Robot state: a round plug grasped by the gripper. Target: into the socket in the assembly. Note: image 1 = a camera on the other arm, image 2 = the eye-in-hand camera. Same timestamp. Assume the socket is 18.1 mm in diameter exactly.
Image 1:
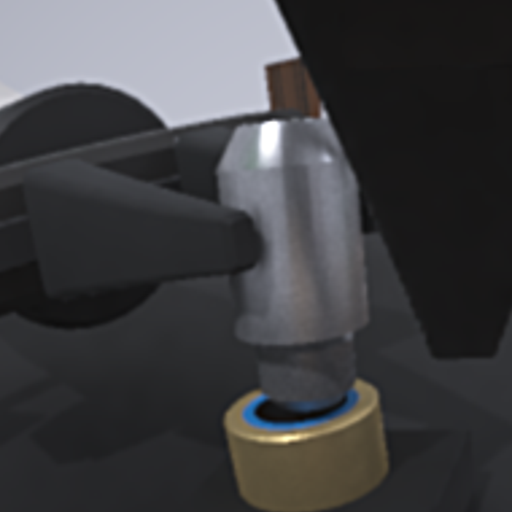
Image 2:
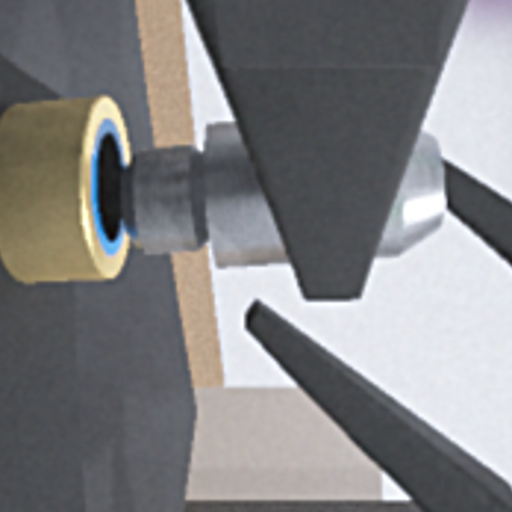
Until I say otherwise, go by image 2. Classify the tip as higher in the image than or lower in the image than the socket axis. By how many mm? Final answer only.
lower, 2.9 mm

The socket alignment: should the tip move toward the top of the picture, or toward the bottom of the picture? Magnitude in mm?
up, 2.9 mm

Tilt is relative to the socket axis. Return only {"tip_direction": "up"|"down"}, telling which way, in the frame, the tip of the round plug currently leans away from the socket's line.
{"tip_direction": "down"}

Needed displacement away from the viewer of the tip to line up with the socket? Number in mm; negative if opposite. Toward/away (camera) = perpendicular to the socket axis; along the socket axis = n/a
-3.0

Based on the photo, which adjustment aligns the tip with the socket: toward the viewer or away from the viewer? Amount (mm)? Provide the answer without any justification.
toward, 3.0 mm

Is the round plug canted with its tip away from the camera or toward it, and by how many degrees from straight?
Tip toward the camera, 2°

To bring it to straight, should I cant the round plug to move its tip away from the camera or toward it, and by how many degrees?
Tip away from the camera, 2°

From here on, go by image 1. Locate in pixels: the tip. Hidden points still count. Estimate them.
(310, 398)

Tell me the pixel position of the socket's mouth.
(300, 404)

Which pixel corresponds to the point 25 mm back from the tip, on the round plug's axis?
(296, 265)

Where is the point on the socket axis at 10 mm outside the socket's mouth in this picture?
(292, 354)

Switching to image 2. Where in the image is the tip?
(128, 203)

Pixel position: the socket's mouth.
(110, 186)

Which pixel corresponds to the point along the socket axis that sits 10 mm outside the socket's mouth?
(171, 183)

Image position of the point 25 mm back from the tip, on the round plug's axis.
(280, 190)

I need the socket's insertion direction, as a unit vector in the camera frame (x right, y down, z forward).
[-1.00, 0.01, 0.01]

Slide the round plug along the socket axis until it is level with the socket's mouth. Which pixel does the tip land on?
(115, 204)

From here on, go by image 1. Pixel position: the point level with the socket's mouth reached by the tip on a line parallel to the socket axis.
(312, 409)
